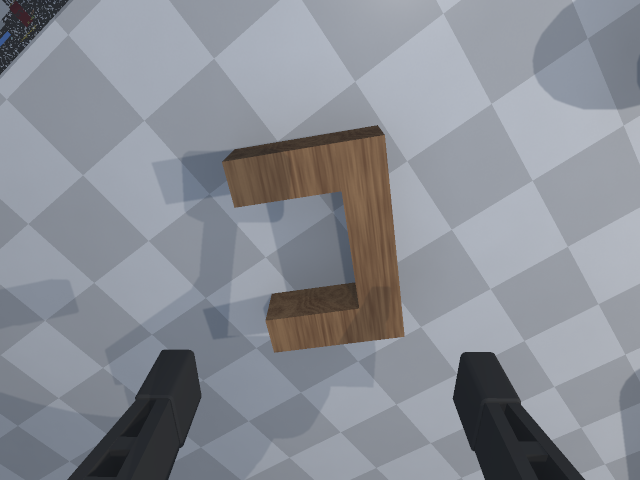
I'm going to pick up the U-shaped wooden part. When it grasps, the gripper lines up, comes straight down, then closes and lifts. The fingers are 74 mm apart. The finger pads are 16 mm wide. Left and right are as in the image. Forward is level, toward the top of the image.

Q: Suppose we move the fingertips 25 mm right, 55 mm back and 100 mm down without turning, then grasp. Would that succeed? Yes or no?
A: No

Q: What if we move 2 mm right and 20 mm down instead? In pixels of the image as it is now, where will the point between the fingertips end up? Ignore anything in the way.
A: (331, 331)

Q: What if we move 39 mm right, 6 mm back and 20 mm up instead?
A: (485, 454)
